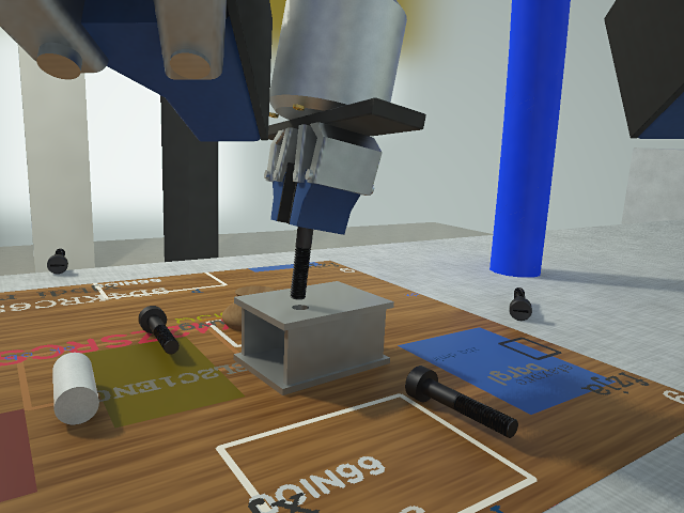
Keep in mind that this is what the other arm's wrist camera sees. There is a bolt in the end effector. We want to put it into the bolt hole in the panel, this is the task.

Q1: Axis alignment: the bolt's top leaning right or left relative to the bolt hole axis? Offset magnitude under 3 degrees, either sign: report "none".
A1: right
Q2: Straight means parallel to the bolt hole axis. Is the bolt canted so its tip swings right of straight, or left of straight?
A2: Left
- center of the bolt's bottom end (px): (297, 297)
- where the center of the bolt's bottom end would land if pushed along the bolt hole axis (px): (297, 305)
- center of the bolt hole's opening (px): (300, 307)
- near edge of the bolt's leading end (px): (297, 299)
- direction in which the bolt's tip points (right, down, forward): [-0.13, 0.95, 0.28]
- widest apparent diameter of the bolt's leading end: 15 px
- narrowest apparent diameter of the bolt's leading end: 6 px
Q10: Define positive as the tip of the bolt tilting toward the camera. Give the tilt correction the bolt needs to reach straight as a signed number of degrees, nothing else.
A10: 5
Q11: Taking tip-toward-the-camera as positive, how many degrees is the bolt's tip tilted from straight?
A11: -5 degrees
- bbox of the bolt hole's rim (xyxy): [291, 304, 308, 310]
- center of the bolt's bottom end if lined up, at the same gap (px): (300, 299)
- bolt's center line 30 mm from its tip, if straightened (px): (299, 237)
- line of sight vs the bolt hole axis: 72 degrees
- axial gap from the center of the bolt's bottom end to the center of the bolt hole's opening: 4.3 mm
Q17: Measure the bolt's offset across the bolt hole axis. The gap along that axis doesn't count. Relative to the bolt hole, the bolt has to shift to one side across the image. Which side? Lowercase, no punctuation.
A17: right
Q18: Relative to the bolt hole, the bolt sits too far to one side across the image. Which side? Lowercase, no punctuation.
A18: left
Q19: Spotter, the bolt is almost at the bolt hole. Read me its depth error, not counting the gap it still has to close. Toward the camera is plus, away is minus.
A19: -3.2 mm
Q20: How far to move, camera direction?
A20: 3.2 mm toward the camera.
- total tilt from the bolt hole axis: 7 degrees
